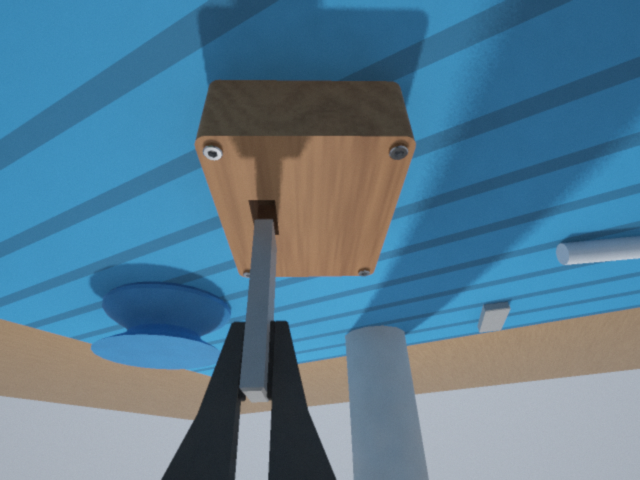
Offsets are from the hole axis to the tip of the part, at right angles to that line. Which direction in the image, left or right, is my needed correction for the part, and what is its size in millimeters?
Left, 1.1 mm
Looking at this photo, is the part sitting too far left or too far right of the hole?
It's sitting too far right.
